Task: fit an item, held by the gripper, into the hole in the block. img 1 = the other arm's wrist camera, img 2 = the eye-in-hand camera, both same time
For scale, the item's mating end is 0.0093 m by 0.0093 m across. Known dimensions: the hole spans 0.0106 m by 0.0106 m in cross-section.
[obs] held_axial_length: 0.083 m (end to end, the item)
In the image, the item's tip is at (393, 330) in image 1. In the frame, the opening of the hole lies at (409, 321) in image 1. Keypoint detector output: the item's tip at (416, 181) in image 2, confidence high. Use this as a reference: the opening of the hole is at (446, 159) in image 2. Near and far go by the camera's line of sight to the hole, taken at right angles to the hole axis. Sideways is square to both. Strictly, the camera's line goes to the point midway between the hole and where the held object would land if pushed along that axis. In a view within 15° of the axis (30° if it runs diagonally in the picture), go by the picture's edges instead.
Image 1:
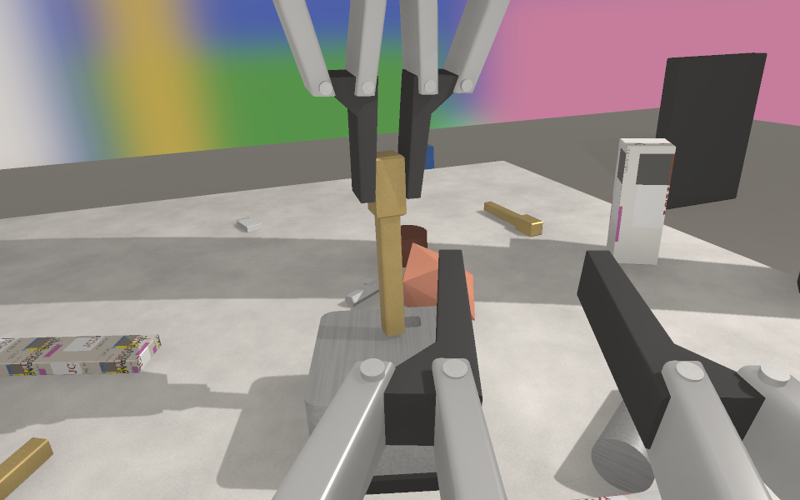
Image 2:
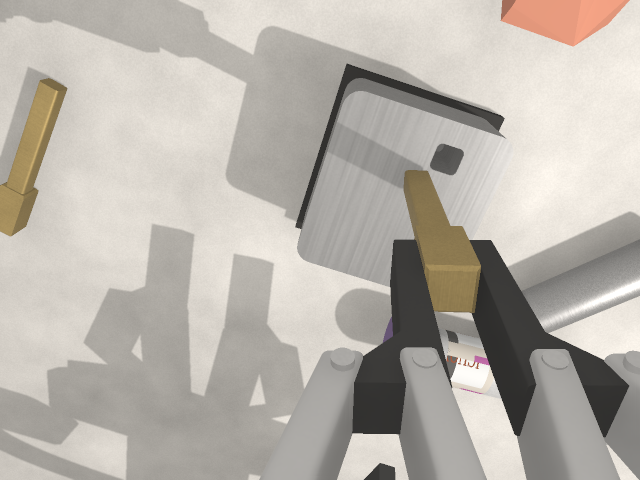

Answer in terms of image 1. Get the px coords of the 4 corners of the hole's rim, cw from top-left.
(398, 316), (419, 315), (421, 326), (399, 327)
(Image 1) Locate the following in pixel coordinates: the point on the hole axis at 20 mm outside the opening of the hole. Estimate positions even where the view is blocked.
(408, 284)
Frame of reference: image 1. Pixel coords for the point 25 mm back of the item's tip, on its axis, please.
(390, 282)
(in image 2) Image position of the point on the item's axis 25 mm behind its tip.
(423, 204)
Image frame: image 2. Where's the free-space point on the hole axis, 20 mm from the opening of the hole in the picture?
(455, 175)
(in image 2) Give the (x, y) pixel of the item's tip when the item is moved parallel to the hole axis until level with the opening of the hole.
(415, 179)
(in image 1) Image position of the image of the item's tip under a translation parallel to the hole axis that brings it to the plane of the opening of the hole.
(393, 334)
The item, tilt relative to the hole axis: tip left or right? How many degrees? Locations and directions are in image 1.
0°
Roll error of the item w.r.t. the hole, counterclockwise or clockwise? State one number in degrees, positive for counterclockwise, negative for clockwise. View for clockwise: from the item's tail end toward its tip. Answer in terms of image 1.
+18
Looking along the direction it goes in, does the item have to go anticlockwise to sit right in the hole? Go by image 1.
No
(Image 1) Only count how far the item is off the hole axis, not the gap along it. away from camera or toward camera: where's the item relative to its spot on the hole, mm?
toward camera, 11.4 mm
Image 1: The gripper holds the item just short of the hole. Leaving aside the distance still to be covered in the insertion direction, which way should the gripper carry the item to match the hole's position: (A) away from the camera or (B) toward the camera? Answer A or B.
A
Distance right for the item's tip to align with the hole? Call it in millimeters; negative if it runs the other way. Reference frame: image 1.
+8.1
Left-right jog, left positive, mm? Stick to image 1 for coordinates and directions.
-8.1 mm
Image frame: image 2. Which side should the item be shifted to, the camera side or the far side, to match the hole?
The camera side, 2.3 mm.
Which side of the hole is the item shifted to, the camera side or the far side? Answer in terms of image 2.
The far side, 2.3 mm.
